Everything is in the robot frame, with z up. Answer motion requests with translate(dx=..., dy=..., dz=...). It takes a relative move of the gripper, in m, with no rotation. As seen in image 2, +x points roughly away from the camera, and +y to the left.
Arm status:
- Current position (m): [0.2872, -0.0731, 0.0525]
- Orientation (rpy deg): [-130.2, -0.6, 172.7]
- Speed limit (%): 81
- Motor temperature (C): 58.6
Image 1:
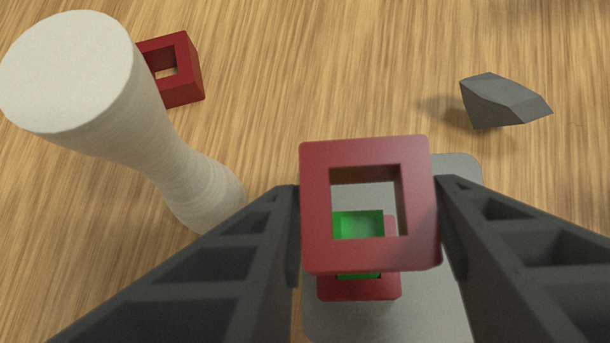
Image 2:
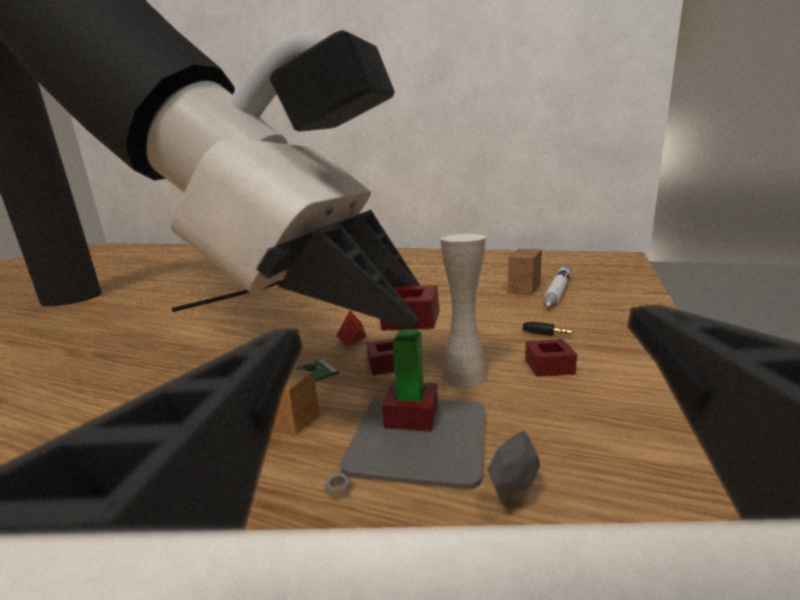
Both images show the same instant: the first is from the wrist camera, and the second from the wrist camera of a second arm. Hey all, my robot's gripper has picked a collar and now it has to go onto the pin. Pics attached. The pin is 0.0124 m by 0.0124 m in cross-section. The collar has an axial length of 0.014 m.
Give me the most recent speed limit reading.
81%

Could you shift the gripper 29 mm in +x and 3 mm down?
translate(dx=0.0290, dy=0.0000, dz=-0.0030)
